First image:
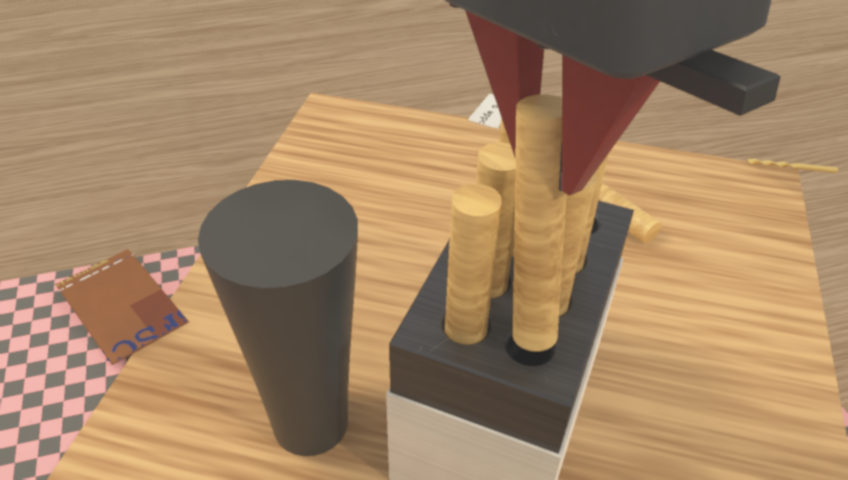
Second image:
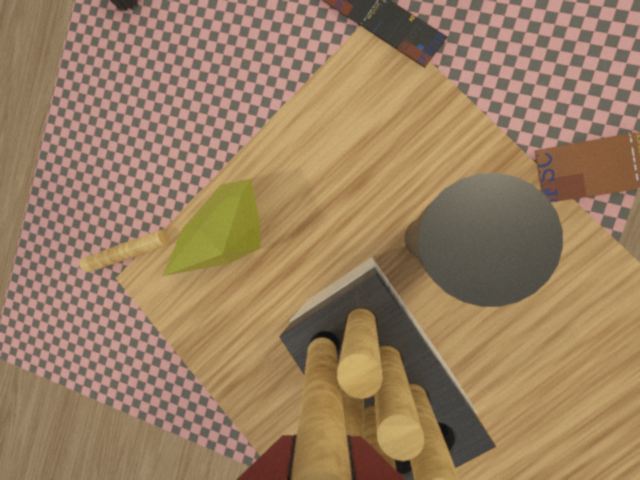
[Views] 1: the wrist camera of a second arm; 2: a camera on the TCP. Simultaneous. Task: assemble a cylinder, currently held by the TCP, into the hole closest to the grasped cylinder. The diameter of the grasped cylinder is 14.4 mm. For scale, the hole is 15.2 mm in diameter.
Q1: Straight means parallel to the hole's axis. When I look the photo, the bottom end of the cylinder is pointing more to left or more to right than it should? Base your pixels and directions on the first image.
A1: right

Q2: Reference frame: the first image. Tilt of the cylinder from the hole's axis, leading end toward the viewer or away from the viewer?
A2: toward

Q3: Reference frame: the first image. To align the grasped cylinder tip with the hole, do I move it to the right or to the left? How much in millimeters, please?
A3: left, 1.1 mm

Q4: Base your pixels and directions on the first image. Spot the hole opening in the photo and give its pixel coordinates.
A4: x=529, y=345

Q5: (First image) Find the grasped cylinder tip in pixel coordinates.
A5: x=535, y=335

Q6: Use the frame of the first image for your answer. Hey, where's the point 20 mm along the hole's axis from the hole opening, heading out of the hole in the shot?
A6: x=536, y=306

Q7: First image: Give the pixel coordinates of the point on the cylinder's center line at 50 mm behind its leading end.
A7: x=540, y=209

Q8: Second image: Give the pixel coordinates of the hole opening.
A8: x=325, y=346

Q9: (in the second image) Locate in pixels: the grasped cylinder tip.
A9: x=322, y=352

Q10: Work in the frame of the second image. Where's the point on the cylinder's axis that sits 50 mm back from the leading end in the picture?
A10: x=321, y=413

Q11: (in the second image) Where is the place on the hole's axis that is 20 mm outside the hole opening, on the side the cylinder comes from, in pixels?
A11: x=319, y=363

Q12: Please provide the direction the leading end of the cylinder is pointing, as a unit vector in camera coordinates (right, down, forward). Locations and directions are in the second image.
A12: [0.01, -0.02, 1.00]

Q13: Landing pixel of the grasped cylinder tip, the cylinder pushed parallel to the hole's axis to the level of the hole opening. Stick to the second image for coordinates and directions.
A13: x=323, y=347

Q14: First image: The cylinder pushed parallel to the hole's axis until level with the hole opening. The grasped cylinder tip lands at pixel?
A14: x=532, y=346

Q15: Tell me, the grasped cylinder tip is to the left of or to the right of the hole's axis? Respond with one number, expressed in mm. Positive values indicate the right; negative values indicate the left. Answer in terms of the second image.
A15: -0.6
